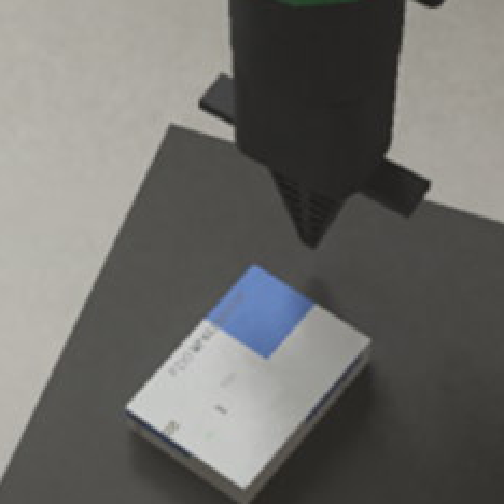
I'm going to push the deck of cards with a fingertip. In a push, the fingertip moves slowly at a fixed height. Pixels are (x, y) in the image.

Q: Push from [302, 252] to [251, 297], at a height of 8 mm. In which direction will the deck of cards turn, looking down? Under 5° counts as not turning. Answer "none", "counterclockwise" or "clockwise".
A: counterclockwise
